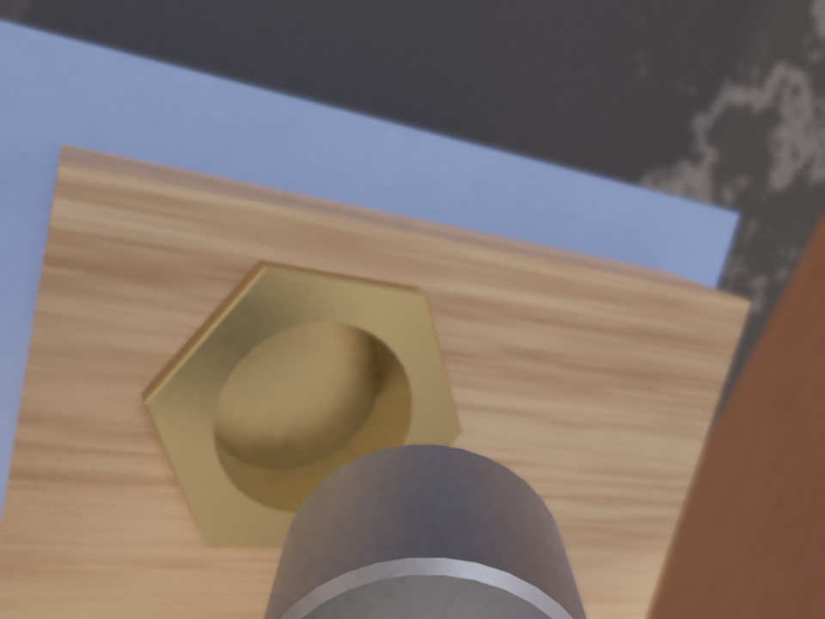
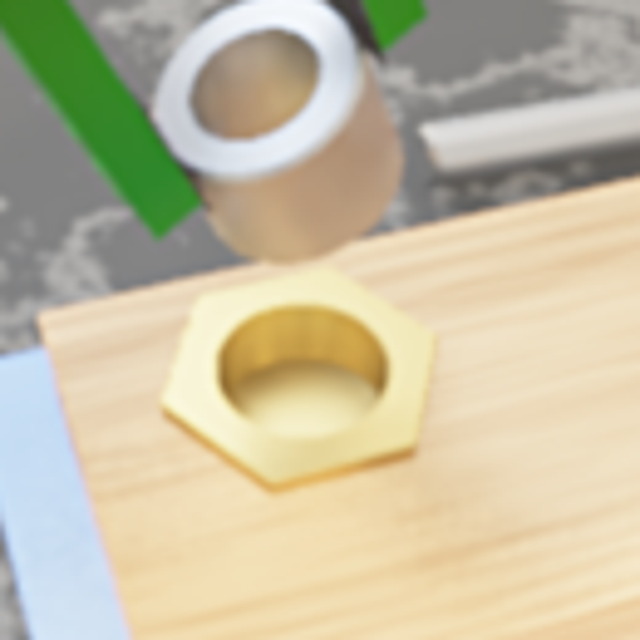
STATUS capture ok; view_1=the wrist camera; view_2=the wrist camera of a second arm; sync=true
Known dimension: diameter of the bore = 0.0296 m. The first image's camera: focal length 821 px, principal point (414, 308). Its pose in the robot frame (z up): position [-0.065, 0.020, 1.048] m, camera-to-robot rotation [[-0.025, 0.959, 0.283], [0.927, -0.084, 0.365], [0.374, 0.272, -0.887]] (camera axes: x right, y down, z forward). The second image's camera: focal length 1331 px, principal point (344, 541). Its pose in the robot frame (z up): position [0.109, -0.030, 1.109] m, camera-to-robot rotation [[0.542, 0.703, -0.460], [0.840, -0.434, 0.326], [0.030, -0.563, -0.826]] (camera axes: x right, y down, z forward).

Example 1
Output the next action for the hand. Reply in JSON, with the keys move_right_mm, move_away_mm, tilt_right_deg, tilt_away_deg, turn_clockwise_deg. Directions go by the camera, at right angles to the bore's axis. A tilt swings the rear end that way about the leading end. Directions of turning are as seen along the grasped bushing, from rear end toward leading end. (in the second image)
{"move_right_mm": 0.0, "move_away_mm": 0.0, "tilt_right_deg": 19, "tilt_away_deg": 12, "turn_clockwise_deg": 0}
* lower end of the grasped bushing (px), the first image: (423, 574)
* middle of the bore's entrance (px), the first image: (317, 420)
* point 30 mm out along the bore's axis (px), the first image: (389, 525)
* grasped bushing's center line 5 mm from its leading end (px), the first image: (424, 605)
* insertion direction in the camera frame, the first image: [-0.37, -0.27, 0.89]
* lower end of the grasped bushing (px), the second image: (303, 177)
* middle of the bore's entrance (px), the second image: (302, 367)
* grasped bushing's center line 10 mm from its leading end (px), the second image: (280, 132)
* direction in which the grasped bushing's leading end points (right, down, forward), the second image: [0.29, 0.36, 0.89]
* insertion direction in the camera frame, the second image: [-0.03, 0.56, 0.83]
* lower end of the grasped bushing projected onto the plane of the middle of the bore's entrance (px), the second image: (302, 366)
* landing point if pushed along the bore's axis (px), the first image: (317, 419)
